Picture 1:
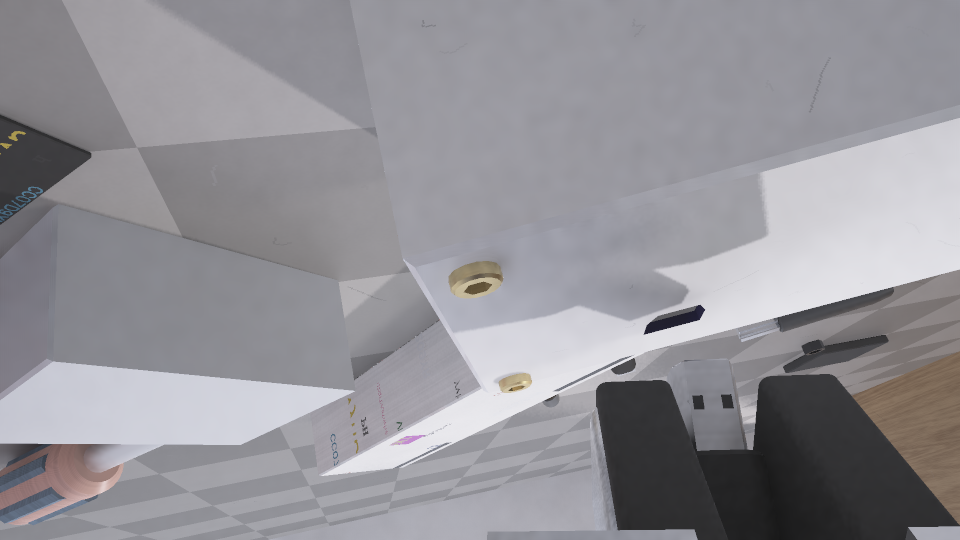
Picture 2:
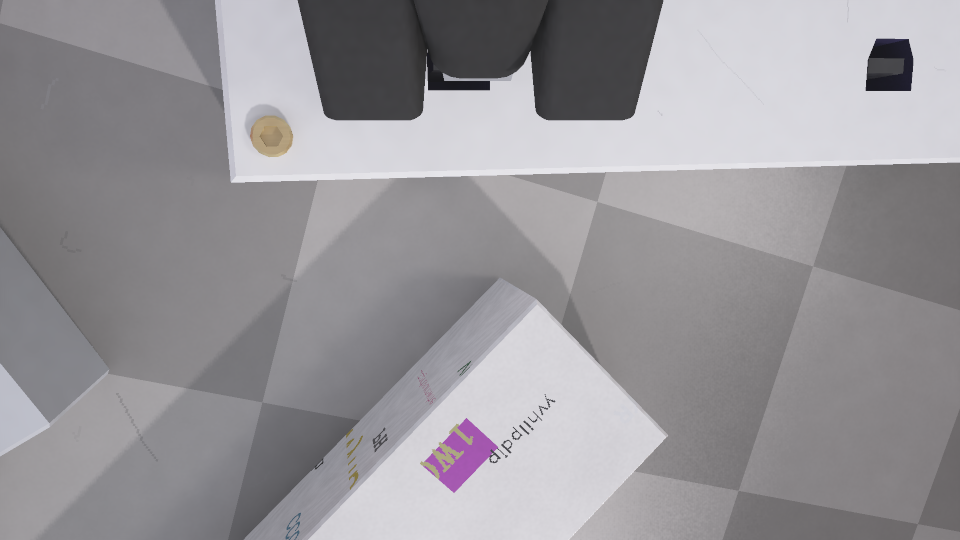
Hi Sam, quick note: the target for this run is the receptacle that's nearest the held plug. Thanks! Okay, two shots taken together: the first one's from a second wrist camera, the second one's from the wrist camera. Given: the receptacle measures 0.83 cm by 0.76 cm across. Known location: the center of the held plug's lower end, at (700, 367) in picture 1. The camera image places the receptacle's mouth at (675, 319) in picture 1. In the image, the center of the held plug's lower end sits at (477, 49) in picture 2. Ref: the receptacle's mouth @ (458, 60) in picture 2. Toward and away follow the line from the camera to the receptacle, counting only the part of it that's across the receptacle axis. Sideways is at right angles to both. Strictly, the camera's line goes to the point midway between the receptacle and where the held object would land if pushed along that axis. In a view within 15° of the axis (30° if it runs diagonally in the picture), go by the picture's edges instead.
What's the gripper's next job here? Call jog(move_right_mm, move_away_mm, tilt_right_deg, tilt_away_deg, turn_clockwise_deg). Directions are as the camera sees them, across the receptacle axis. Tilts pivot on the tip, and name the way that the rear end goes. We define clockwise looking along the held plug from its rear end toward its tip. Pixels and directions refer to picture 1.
jog(-0.9, -0.2, 11, 7, -2)
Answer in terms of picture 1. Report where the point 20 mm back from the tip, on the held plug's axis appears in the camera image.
(725, 525)
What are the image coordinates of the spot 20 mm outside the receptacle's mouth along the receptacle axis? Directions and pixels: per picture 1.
(729, 463)
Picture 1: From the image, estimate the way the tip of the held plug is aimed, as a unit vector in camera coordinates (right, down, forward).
[0.00, -0.90, 0.43]
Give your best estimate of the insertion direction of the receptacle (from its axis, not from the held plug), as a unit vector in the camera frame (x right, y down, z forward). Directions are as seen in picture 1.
[-0.22, -0.89, 0.39]
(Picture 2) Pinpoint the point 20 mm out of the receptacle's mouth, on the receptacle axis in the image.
(497, 26)
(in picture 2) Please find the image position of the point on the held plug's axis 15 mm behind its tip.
(479, 11)
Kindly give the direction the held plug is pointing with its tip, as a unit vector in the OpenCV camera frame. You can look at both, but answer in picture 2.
[0.00, -0.11, 0.99]
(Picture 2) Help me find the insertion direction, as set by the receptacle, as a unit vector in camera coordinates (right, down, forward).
[-0.22, -0.16, 0.96]
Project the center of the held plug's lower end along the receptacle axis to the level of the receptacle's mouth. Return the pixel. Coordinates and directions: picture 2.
(465, 60)
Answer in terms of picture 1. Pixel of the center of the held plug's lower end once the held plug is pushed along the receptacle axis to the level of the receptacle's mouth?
(681, 317)
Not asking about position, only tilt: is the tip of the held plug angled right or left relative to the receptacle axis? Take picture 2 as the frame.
right
